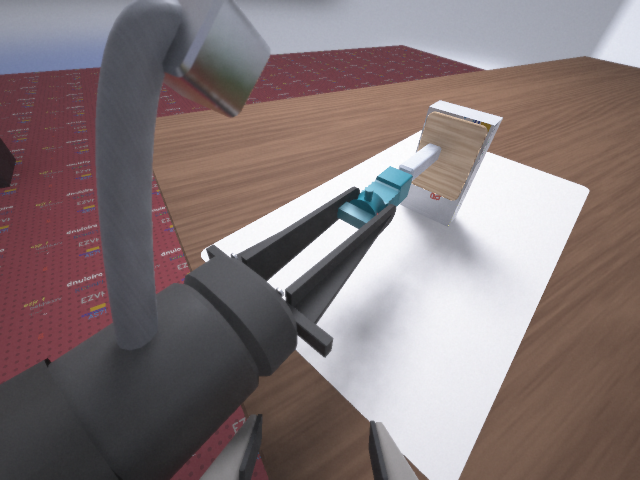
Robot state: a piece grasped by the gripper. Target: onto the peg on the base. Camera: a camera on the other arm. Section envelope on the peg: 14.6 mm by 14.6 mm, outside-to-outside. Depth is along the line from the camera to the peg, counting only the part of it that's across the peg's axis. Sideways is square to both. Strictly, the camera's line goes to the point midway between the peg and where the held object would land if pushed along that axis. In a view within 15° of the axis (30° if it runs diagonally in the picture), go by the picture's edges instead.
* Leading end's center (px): (398, 181)
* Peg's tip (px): (403, 174)
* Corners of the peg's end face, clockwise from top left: (400, 167), (410, 171), (407, 182), (397, 177)
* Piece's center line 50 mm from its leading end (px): (365, 210)
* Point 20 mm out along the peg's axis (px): (392, 183)
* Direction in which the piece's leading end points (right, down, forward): [0.64, -0.55, 0.54]
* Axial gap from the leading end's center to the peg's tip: 12.0 mm
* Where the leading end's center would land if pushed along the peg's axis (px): (404, 176)
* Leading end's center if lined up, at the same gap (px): (397, 180)
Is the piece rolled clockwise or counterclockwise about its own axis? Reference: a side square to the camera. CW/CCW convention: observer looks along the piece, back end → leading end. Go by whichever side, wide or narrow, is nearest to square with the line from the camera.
Counterclockwise
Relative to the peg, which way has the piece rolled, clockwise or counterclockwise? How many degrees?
0 degrees
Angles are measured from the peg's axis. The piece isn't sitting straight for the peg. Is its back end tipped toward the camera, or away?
Away
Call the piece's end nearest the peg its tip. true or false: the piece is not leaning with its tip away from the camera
true
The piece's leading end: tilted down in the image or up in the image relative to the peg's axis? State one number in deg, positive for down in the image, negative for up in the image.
-2
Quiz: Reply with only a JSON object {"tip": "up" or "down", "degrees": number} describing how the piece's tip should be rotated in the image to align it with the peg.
{"tip": "down", "degrees": 2}
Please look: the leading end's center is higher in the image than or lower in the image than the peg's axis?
Lower
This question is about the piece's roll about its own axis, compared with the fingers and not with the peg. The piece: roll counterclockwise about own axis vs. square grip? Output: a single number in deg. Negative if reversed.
0
